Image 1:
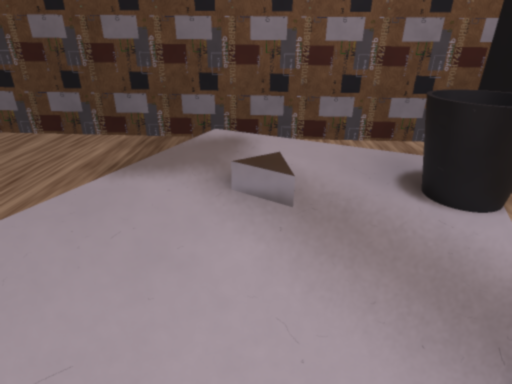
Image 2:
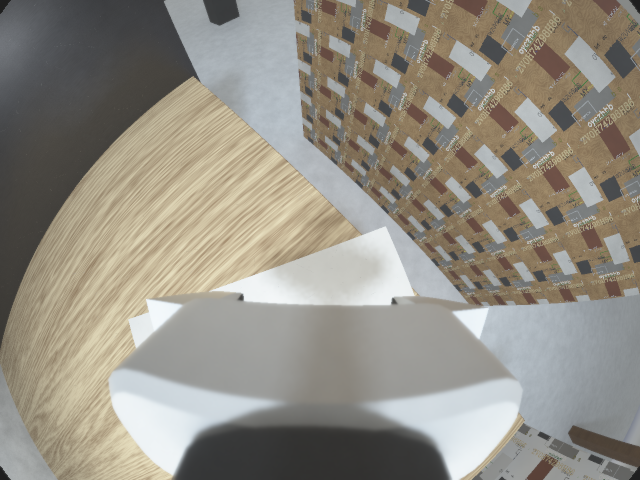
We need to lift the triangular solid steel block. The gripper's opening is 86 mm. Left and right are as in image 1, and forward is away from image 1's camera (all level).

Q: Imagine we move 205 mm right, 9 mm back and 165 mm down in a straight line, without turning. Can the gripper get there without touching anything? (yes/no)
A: no
